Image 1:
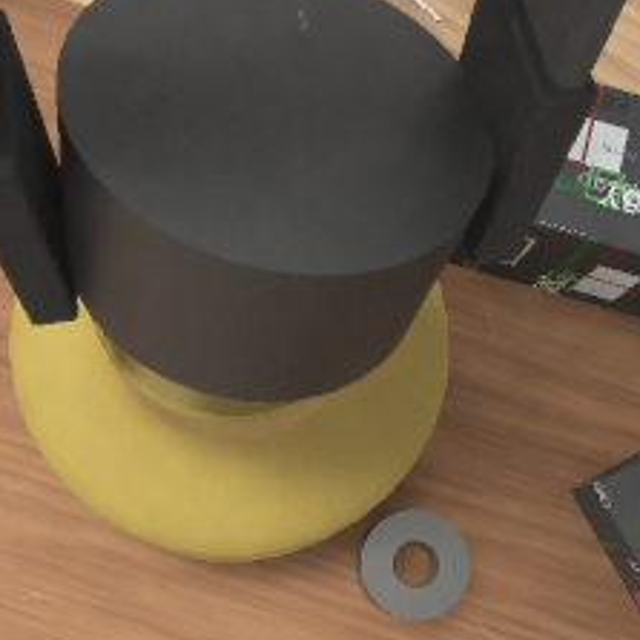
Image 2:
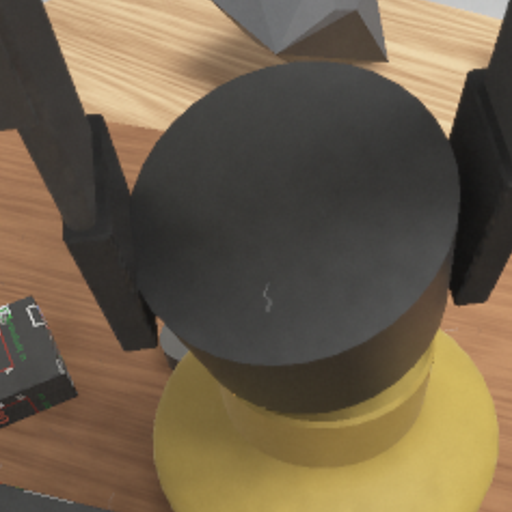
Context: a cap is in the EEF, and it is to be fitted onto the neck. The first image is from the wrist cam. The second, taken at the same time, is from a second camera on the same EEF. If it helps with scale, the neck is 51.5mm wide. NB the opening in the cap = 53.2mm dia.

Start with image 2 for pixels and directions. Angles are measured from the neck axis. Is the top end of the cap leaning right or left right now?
Left
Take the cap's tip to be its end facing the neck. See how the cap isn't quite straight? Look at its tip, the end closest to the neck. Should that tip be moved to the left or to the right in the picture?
Left
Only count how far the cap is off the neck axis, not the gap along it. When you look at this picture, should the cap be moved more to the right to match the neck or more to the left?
right
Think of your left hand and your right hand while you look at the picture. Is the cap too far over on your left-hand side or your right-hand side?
It's too far over on the left-hand side.
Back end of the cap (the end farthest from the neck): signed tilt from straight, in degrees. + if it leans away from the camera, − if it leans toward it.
-18°
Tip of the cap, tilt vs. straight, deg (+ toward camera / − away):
-18°
